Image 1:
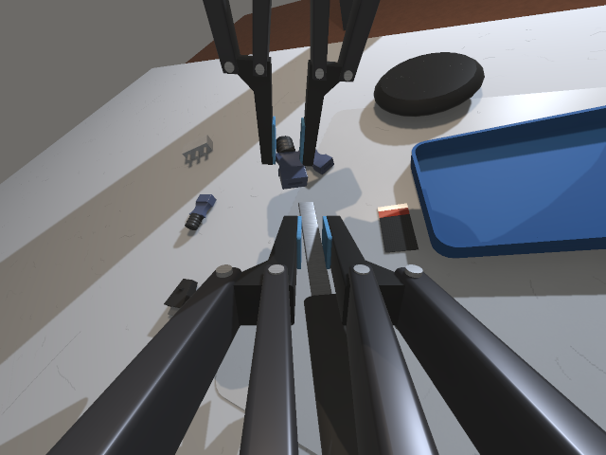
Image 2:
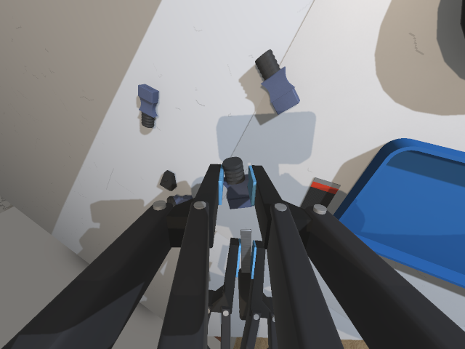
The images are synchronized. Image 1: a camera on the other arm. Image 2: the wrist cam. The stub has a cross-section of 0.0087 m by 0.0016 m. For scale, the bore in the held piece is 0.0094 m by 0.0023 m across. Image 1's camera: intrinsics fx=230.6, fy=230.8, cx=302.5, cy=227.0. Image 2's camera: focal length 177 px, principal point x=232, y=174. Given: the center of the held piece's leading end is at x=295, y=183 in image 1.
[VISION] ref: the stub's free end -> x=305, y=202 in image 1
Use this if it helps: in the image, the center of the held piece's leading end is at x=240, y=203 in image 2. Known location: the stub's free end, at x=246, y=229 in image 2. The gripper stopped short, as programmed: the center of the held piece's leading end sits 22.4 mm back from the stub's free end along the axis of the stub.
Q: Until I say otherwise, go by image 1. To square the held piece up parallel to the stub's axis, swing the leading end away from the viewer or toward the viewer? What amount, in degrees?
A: toward, 11.1°
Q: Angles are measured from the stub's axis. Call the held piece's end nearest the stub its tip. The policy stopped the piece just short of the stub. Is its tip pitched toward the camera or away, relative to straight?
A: Its tip is pitched away from the camera.
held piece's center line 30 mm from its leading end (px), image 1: x=285, y=150
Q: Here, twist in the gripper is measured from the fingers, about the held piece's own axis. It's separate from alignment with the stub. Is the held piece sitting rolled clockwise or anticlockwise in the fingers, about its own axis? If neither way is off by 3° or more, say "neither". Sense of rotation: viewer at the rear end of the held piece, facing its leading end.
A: neither
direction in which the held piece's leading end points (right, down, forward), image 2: [0.17, 0.76, 0.63]
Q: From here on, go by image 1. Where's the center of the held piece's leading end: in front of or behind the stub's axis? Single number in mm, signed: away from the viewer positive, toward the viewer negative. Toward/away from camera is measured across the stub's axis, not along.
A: 4.0
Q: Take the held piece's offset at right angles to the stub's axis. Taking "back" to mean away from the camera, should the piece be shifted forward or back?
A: forward
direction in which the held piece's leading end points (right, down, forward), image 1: [0.23, 0.85, -0.47]
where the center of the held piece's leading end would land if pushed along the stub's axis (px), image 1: x=298, y=208
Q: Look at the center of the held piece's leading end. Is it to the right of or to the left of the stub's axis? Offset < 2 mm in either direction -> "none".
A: left
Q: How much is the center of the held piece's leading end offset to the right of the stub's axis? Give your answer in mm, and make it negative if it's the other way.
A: -4.5
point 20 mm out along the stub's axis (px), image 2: x=246, y=210
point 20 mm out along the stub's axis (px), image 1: x=301, y=179
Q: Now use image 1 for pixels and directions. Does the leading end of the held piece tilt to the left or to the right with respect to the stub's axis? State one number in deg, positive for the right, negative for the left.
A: 5.6
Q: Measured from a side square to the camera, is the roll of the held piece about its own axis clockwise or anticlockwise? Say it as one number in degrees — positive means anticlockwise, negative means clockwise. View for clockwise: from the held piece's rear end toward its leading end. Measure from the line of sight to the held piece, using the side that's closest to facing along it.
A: 13.0
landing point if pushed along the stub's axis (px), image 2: x=241, y=225
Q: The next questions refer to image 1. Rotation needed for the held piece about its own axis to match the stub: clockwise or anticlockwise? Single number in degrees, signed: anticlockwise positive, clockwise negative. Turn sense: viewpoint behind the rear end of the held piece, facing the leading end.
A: 0.6
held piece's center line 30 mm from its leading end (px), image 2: x=234, y=172
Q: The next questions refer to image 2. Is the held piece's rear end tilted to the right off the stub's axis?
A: no
